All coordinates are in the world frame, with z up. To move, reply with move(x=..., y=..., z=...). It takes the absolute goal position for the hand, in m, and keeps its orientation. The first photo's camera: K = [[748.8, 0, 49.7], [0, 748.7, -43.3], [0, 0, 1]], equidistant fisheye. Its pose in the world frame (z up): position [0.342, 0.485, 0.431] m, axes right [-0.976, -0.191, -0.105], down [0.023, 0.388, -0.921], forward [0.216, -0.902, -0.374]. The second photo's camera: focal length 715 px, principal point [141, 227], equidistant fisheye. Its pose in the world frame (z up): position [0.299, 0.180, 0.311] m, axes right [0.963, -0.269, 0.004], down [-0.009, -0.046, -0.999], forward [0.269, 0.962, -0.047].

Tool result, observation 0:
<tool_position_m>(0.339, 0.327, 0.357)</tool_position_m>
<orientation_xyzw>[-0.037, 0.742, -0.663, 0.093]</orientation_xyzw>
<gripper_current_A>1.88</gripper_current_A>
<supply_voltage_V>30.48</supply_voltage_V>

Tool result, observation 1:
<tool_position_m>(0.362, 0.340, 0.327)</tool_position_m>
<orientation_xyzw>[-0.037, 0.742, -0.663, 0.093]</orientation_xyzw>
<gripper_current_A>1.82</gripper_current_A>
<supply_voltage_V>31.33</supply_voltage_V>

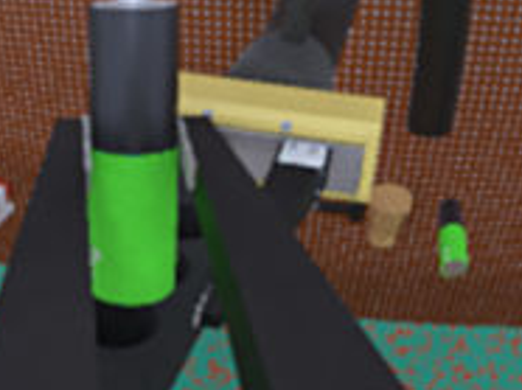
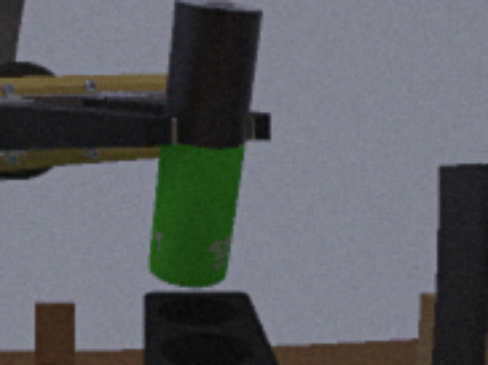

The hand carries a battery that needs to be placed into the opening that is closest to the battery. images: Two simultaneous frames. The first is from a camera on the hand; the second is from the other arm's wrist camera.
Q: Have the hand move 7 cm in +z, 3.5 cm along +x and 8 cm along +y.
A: move(x=0.397, y=0.420, z=0.397)
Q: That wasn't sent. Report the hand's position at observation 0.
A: (0.339, 0.327, 0.357)
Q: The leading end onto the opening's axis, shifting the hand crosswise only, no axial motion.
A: move(x=0.365, y=0.340, z=0.327)
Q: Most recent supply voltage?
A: 31.33 V
